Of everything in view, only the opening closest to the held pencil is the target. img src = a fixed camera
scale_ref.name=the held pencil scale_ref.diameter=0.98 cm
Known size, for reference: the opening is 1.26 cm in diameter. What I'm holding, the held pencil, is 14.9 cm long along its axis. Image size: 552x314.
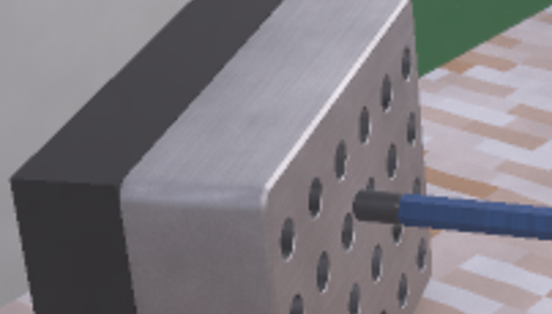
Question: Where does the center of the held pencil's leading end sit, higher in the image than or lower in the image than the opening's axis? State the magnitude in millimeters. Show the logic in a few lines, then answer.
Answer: Leading end at (357, 204), opening at (315, 197)
Gap along the axis ≈ 13.1 mm
Pushed straight in, it lands at (316, 202)
Its miss has a component of 4.2 px toward the bottom of the picture
Scale that way ≈ 3.28 px/mm
Offset = 4.2 / 3.28 = 1.3 mm
Answer: Lower, 1.3 mm

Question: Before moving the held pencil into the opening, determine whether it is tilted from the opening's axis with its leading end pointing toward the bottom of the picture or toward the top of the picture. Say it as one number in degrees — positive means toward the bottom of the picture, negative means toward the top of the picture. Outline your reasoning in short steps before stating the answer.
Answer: Leading end at (357, 204)
50 mm back along its center line: (514, 220)
If it were straight, that would be at (518, 214)
The difference has a component of 5.8 px toward the bottom of the picture
At about 3.38 px/mm, that's 5.8 / 3.38 = 1.7 mm
Its back end leans asin(1.7 / 50) = 2° that way, so its leading end points toward the top of the picture
Answer: -2

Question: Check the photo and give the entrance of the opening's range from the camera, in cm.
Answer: 56.3 cm

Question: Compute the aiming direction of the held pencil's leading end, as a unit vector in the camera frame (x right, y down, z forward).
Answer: [-0.95, -0.08, 0.30]

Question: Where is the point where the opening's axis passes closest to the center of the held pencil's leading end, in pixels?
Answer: (357, 200)
